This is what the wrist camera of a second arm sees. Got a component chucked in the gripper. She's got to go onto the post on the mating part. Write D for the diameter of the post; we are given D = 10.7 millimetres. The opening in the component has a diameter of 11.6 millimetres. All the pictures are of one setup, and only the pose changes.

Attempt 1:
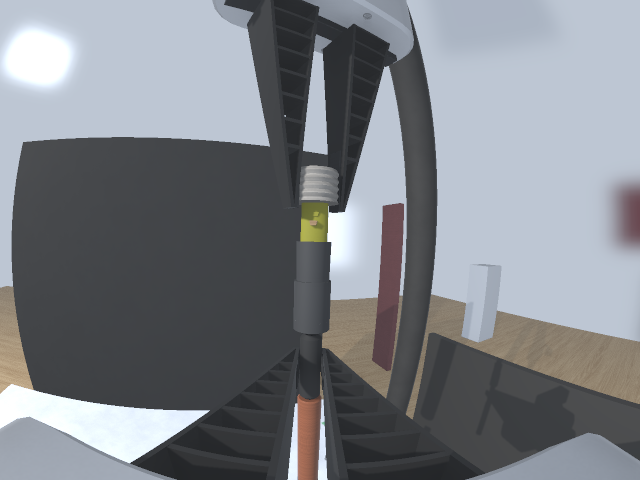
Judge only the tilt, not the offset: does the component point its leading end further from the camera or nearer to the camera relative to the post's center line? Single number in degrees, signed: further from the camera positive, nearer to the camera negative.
0
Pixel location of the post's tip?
(311, 333)

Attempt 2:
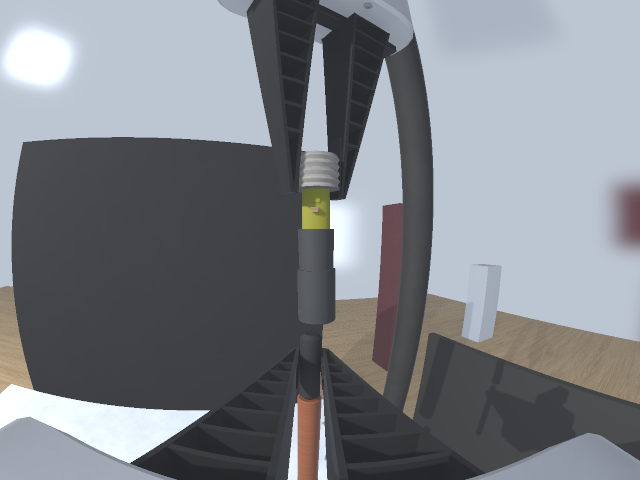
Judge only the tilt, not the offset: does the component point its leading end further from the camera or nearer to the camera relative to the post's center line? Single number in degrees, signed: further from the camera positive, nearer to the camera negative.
2
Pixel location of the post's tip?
(311, 333)

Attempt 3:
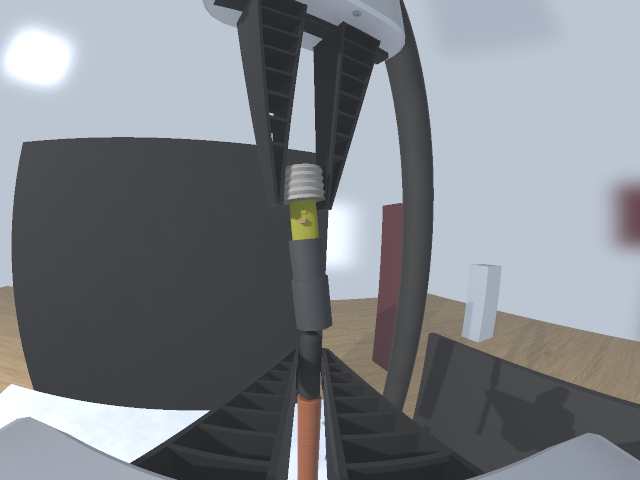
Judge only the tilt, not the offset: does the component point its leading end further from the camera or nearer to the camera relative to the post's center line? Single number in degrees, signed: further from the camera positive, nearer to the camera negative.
0
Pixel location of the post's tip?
(311, 333)

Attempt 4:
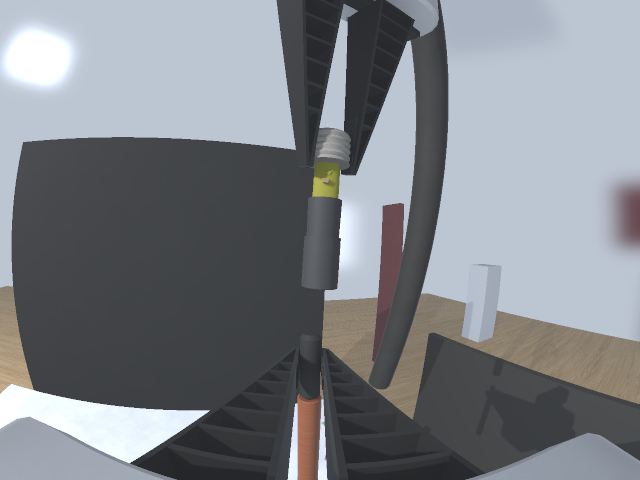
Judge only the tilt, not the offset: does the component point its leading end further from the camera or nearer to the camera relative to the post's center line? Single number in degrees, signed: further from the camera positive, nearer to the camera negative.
-2
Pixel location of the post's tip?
(311, 333)

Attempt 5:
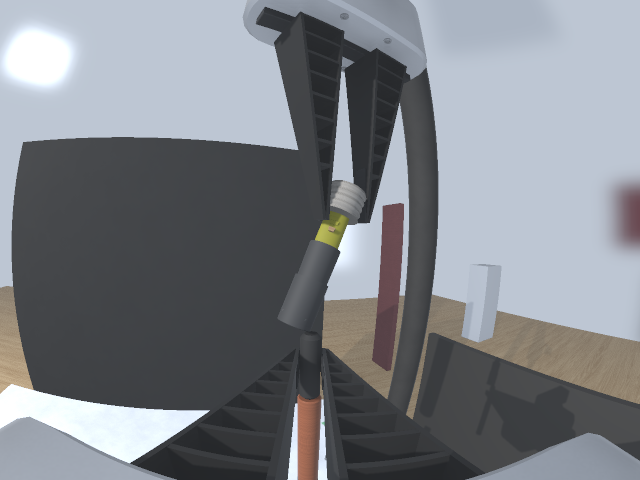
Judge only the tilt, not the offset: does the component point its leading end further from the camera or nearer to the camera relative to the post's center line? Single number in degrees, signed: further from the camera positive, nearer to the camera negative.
-13
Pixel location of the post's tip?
(311, 333)

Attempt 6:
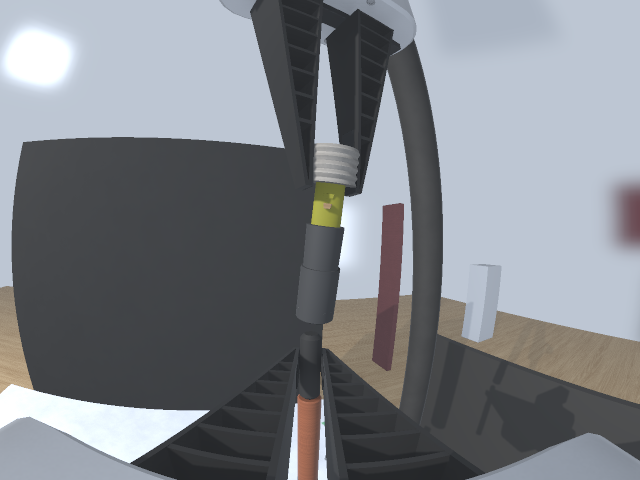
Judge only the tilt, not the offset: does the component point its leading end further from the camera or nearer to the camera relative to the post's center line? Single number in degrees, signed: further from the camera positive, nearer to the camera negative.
8
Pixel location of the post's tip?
(311, 333)

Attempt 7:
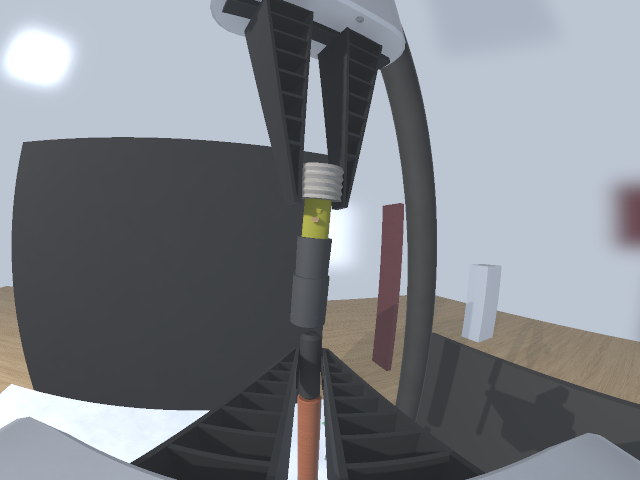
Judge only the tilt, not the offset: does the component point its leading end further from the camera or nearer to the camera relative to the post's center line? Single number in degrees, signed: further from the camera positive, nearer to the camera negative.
5
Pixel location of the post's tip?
(311, 333)

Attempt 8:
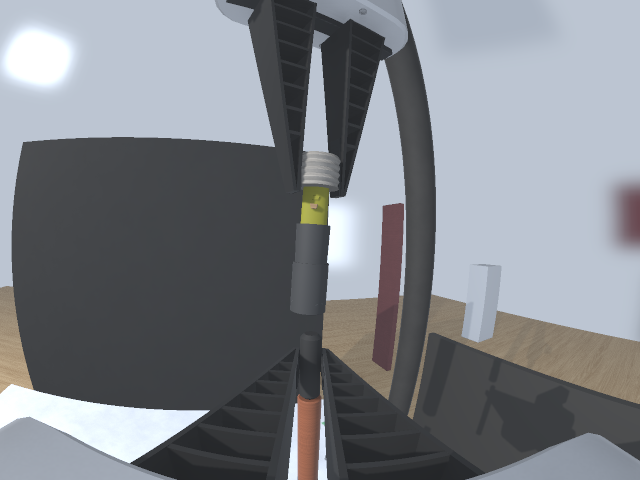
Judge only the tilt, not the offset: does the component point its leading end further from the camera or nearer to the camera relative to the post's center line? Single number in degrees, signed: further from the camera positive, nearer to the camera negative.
0
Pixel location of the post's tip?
(311, 333)
